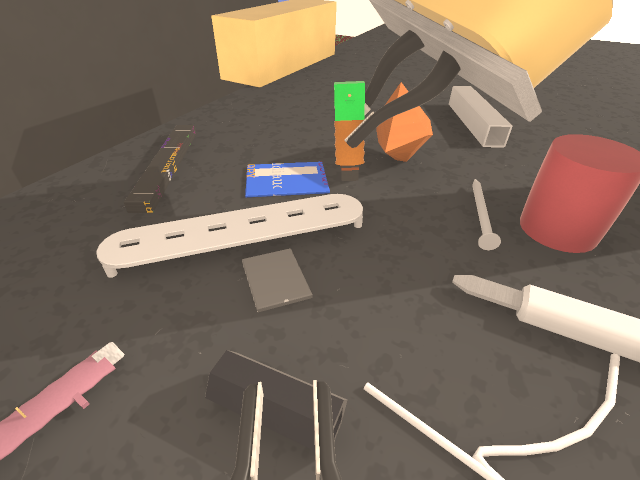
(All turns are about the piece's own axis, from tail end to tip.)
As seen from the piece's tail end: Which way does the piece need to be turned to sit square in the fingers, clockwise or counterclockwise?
counterclockwise
